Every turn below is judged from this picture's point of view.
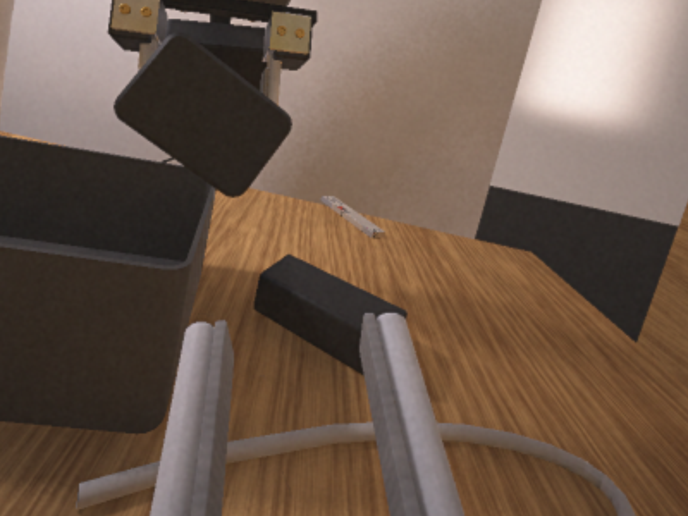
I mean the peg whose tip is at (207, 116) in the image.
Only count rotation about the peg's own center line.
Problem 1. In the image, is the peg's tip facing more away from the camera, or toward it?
Toward

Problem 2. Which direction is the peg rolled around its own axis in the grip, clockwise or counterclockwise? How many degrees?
Clockwise, 32 degrees
